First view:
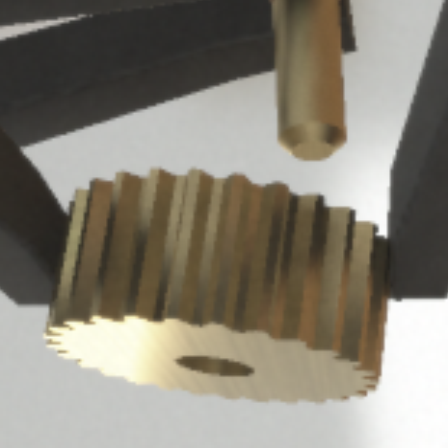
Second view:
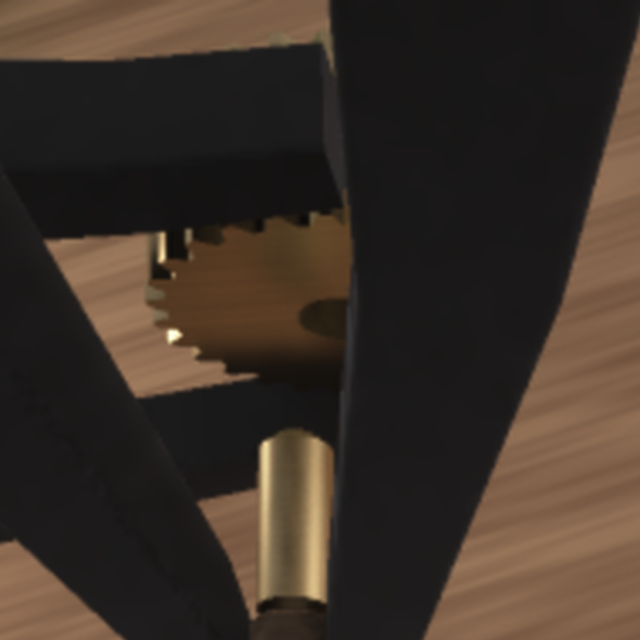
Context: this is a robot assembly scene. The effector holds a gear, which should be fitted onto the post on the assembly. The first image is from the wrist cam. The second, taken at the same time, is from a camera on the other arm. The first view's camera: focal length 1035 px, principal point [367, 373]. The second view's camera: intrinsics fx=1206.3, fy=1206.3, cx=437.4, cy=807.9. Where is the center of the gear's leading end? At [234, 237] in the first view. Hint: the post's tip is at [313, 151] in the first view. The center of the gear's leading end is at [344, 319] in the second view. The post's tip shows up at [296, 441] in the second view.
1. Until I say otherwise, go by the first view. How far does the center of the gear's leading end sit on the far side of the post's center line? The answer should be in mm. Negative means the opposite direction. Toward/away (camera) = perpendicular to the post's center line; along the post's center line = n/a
10.8
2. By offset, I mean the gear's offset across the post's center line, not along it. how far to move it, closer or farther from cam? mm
closer, 10.8 mm
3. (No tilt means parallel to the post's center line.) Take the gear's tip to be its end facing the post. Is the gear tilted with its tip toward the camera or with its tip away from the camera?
It's tilted 3° with its tip toward the camera.
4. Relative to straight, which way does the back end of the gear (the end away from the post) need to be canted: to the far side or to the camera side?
Camera side
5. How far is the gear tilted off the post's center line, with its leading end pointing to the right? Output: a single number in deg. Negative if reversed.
9
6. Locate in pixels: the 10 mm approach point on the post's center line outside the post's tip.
[316, 211]
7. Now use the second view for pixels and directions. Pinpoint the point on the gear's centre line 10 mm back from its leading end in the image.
[344, 246]
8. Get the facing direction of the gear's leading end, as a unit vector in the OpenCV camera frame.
[0.00, 1.00, -0.05]
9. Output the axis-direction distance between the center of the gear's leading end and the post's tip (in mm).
9.2
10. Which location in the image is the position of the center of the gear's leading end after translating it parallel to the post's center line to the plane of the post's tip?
[343, 382]
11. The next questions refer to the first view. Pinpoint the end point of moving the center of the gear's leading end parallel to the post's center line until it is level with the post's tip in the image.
[233, 184]
